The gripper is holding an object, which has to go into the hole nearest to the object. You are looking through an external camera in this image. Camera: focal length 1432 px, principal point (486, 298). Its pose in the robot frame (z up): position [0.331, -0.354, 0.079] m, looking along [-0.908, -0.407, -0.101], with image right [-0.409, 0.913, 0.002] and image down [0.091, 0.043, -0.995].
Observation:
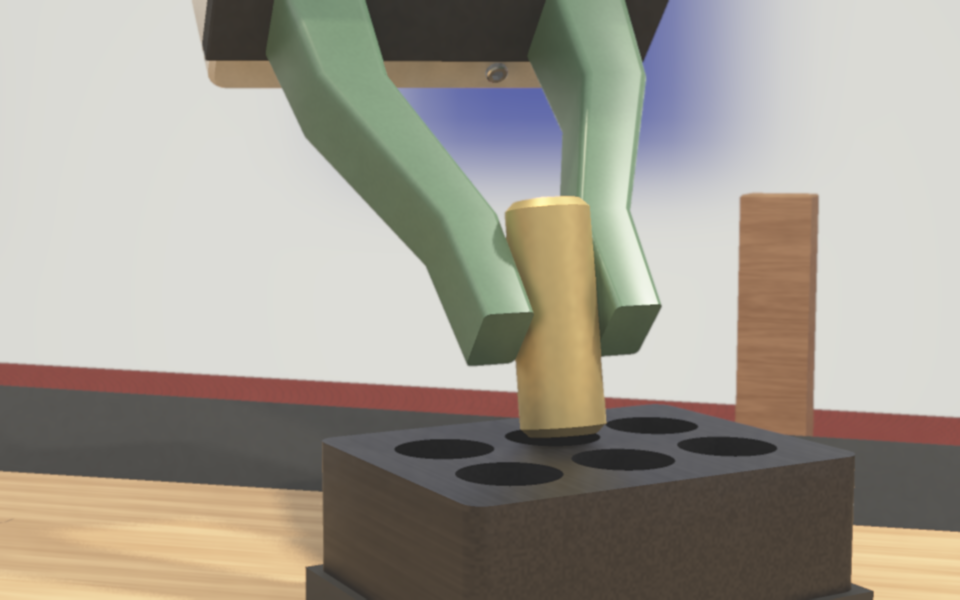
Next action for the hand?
Swing the object's back end 5° right and 8° to the near side, pivoting on its tip. Shift the object 2.0 mm left and 3.4 mm to the far side. Then guide it straight in.
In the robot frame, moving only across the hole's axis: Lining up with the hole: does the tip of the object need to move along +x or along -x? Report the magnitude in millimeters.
-x, 2.4 mm
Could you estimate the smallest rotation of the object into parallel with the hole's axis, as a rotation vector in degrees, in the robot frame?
[-7, 6, 0]
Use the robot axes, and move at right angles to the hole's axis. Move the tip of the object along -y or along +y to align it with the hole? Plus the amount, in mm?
-y, 3.1 mm
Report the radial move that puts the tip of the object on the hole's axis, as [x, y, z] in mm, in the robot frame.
[-2.4, -3.1, 0.0]
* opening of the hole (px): (552, 436)
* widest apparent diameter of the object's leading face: 68 px
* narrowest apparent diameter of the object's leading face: 4 px
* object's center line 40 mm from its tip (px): (546, 207)
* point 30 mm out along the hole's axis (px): (553, 267)
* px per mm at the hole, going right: 5.6
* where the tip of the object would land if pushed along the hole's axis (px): (563, 440)
